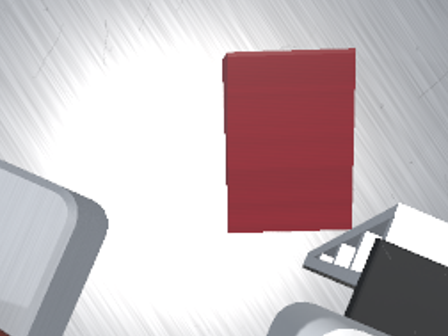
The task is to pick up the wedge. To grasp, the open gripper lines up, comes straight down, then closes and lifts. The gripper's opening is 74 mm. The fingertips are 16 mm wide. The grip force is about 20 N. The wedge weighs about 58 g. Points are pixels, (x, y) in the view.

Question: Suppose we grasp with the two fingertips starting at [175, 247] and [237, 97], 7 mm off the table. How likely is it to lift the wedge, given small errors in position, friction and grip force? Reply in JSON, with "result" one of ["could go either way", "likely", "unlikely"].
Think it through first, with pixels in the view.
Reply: Way in: a finger hits the wedge at [229, 76].
Answer: {"result": "unlikely"}
